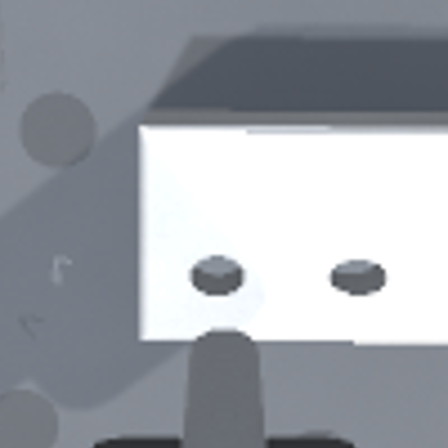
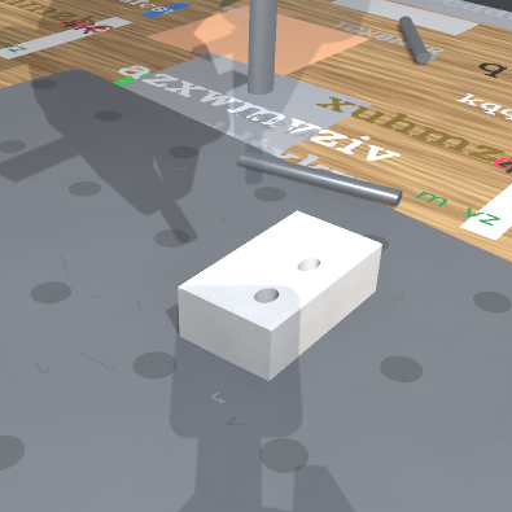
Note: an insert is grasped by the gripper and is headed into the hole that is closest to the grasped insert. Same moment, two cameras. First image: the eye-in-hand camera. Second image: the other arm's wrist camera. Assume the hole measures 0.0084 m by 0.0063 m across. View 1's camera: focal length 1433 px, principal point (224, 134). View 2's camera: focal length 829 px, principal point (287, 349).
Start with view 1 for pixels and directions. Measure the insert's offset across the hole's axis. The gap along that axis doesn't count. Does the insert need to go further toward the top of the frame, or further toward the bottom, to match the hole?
Further toward the bottom
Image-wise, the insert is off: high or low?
High
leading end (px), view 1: (224, 353)
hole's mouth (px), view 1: (217, 276)
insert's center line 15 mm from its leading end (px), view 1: (224, 396)
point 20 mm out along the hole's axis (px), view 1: (216, 310)
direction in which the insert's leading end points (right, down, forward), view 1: [0.00, -0.14, 0.99]
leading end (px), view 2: (260, 89)
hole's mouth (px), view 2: (266, 295)
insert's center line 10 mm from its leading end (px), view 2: (262, 48)
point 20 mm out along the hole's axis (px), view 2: (269, 234)
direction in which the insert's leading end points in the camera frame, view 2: [-0.05, 0.79, 0.61]
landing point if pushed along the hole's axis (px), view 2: (253, 287)
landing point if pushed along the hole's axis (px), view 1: (224, 241)
